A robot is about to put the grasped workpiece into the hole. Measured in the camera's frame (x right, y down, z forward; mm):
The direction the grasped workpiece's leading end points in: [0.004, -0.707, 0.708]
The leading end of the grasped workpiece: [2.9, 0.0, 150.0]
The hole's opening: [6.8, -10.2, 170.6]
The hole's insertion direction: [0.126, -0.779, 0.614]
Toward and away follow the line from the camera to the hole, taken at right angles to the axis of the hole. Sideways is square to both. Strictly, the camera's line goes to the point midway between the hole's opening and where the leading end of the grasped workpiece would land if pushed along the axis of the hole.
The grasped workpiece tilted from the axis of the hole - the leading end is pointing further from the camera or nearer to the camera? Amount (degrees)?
7° further

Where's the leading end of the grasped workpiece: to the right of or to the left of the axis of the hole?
Left

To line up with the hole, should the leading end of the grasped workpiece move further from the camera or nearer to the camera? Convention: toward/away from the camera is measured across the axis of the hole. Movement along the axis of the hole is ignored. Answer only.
Further

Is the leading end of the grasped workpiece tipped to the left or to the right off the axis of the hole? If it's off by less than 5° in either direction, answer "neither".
Left
